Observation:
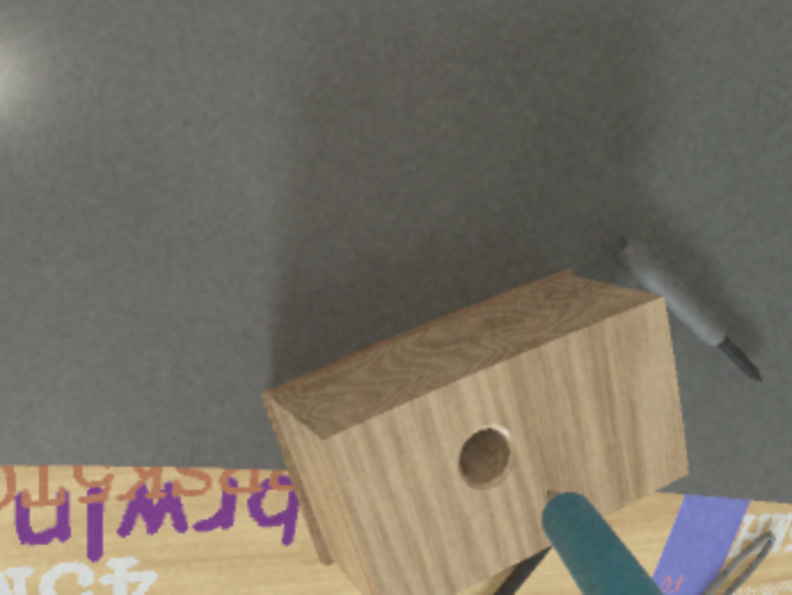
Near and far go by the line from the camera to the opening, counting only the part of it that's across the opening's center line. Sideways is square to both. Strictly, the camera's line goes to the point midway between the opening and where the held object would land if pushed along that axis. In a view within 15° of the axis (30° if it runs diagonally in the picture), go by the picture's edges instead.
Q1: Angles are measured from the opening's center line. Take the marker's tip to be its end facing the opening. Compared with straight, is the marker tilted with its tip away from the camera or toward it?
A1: It's tilted with its tip away from the camera.

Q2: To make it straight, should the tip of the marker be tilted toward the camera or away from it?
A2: The tip should be tilted 17° toward the camera.

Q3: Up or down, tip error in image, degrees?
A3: Up 9°
